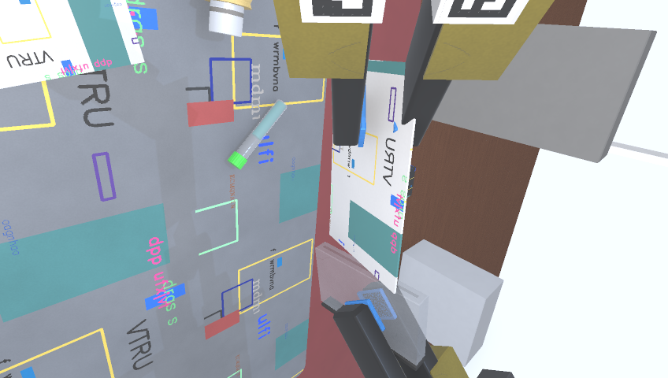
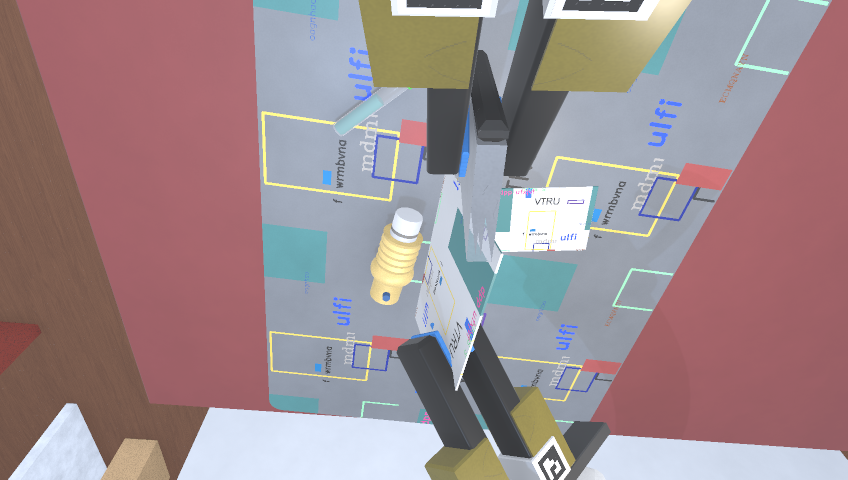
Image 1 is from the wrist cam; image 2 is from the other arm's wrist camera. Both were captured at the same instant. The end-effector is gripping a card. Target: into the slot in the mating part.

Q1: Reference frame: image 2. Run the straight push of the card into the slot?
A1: Not yet. Tilt the card's tail end 8 degrees right, pivoting on its leading end. Twist it 17 degrees counterclockwise, as seen from its tail end. Move the card 4.3 mm toward the camera. Then guide it straight in.

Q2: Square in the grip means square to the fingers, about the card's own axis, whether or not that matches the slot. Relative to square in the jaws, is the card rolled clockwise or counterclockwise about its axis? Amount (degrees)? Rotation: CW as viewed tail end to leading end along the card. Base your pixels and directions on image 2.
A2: counterclockwise, 30 degrees
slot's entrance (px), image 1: [365, 268]
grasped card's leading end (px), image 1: [358, 260]
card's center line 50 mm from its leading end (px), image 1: [365, 154]
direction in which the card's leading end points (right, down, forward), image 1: [-0.03, 0.93, 0.36]
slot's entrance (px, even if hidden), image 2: [472, 203]
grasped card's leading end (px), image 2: [471, 203]
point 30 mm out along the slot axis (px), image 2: [466, 271]
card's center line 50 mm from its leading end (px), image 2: [444, 305]
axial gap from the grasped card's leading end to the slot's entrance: 2.7 mm
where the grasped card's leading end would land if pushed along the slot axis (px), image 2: [472, 196]
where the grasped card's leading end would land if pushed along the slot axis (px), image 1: [358, 265]

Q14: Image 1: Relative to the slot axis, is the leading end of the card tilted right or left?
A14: left
